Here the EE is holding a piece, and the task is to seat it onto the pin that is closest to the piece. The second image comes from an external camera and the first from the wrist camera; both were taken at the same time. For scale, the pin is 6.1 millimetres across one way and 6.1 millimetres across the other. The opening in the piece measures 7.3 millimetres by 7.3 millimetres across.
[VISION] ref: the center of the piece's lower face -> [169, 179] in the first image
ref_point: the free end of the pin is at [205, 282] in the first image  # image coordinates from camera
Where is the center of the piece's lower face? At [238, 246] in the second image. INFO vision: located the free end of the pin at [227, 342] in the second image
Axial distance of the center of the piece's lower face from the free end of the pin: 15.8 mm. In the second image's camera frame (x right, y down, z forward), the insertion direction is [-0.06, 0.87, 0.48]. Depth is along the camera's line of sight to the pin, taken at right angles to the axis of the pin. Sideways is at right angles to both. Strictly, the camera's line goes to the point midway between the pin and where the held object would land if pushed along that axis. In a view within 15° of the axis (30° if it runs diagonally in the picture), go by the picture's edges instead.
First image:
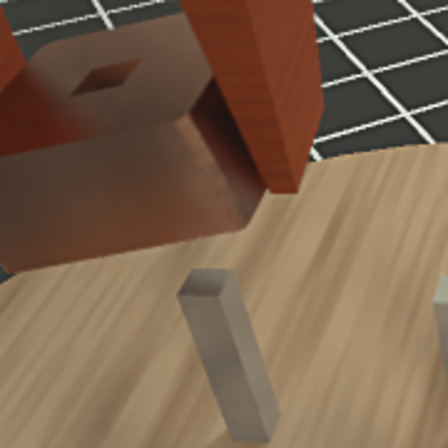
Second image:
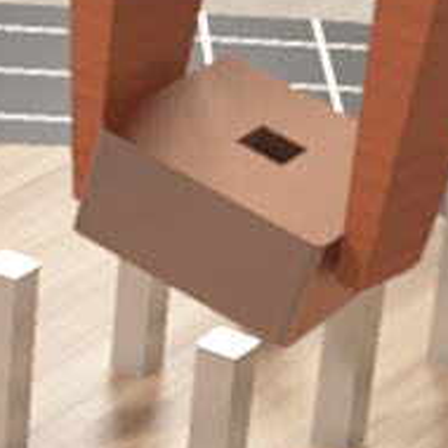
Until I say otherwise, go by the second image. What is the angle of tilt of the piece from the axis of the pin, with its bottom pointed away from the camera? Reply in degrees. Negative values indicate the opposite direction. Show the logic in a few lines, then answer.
If it were straight, the piece would be seen about 66° from end-on
It's seen about 60° from end-on
Its tail end leans 66 - 60 = 6° toward the camera, so its bottom points away from the camera
Answer: 6

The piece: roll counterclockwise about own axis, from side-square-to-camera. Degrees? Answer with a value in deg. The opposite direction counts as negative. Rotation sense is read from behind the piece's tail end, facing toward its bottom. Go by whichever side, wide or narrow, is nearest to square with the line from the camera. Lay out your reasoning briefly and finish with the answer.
Across its bottom, its midline runs from [133, 189] to [345, 306]
Square to the camera, that would run from [117, 207] to [359, 286]
So it's rolled about 21° clockwise
Answer: -21

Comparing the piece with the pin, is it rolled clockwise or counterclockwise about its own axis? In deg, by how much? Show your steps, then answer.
Across its bottom, its midline runs from [133, 189] to [345, 306]
Matched to the pin, that would run from [137, 187] to [342, 308]
So it's rolled about 3° counterclockwise
Answer: Counterclockwise, 3°

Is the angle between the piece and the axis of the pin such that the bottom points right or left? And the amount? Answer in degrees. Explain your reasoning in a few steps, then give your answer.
Bottom at [238, 246]
10 mm back along its center line: [259, 183]
If it were straight, that would be at [245, 177]
The difference has a component of 14.6 px right
At about 7.66 px/mm, that's 14.6 / 7.66 = 1.9 mm
Its tail end leans asin(1.9 / 10) = 11° that way, so its bottom points left
Answer: Left, 11°

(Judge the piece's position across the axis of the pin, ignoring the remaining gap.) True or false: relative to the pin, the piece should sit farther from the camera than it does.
True
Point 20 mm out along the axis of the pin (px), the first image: [163, 164]
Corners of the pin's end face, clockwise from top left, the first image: [192, 268], [233, 269], [218, 296], [176, 295]
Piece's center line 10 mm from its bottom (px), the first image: [131, 116]
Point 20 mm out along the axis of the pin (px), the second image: [241, 208]
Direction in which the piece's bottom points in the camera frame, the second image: [-0.23, 0.79, 0.57]
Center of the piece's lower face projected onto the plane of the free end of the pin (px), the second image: [227, 352]
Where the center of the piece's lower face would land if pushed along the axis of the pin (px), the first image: [201, 270]
